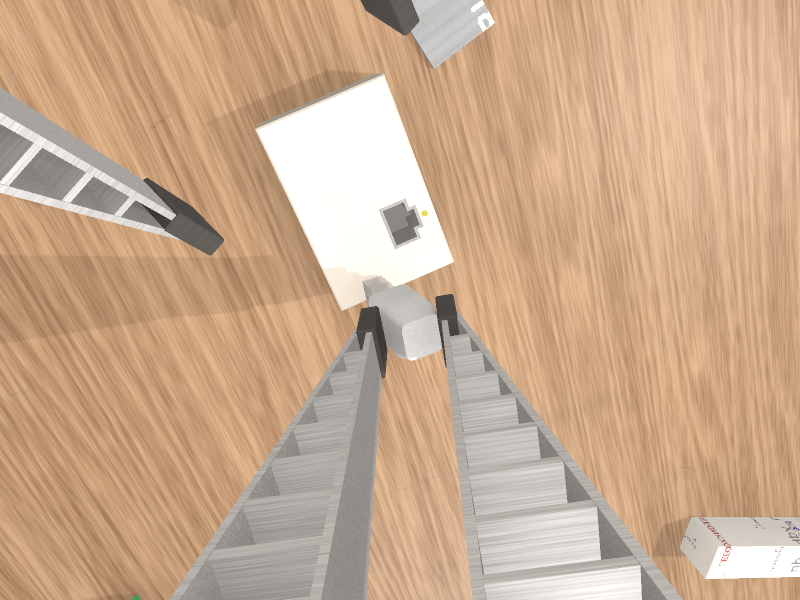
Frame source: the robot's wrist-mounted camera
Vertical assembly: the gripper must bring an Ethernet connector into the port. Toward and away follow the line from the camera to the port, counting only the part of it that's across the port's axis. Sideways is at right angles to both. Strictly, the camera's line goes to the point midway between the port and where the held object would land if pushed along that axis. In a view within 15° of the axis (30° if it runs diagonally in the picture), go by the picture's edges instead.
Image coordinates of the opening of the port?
(400, 224)

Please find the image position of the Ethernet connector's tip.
(374, 294)

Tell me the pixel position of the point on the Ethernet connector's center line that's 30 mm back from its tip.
(410, 326)

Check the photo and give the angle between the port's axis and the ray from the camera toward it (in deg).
17 degrees

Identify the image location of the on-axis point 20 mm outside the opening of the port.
(412, 240)

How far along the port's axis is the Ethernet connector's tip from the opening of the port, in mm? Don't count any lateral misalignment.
1.3 mm

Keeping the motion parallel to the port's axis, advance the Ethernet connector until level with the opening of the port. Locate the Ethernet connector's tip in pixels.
(374, 292)

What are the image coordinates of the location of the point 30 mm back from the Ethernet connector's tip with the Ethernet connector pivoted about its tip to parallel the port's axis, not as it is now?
(389, 329)

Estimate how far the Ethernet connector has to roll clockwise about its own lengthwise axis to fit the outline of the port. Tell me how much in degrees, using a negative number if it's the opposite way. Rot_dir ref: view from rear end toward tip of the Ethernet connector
-11

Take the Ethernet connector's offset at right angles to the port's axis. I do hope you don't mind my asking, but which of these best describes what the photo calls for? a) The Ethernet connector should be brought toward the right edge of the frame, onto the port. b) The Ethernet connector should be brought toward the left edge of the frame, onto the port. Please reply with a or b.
a

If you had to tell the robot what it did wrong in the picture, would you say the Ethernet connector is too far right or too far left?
I'd say it's too far left.

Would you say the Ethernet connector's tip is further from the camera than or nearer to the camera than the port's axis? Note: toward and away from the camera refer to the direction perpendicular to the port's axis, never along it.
further

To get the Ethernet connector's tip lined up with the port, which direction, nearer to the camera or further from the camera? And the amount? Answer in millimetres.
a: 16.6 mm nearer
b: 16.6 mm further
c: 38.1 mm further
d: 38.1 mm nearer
a

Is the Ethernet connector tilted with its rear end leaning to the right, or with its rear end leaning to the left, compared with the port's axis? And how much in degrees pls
right, 11 degrees
